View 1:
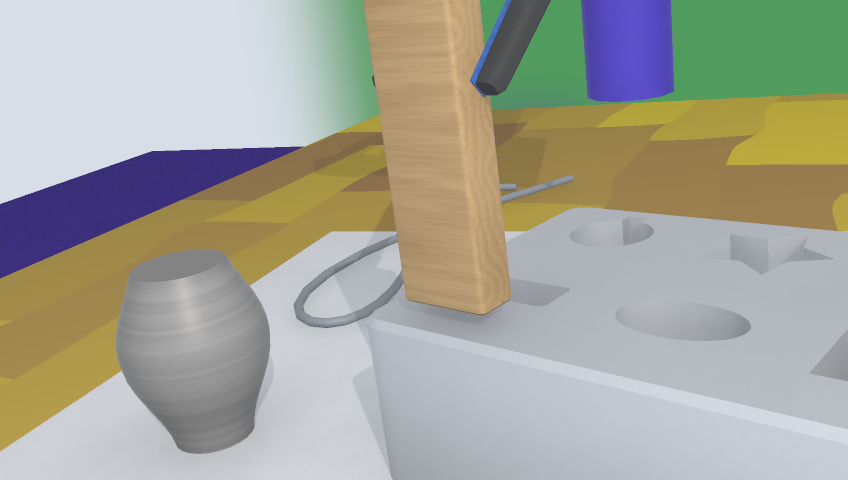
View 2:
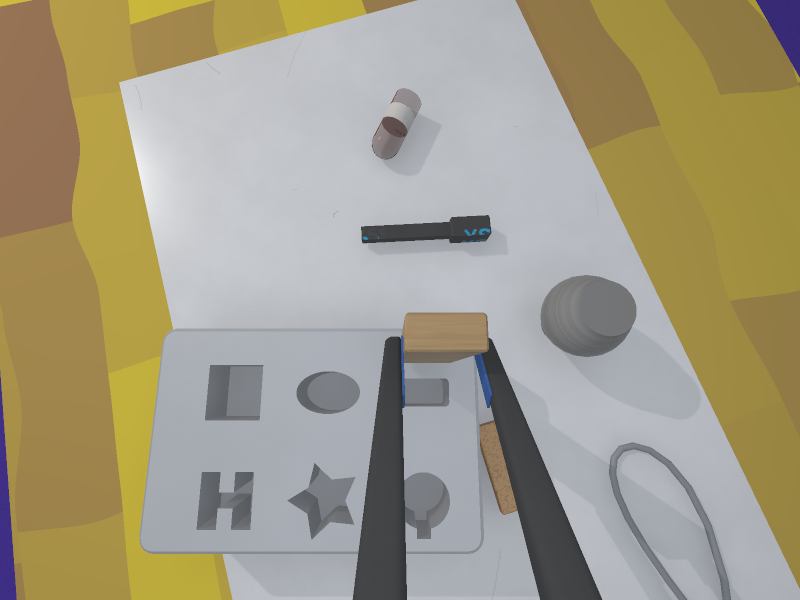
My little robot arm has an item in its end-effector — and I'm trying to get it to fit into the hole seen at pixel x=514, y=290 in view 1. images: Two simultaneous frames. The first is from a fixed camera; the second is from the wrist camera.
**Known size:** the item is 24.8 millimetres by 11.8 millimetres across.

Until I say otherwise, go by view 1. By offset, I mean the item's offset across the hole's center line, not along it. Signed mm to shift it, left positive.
-14.3 mm
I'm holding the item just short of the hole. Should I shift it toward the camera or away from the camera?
I should shift it away from the camera.
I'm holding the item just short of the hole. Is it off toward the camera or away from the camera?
It's off toward the camera.
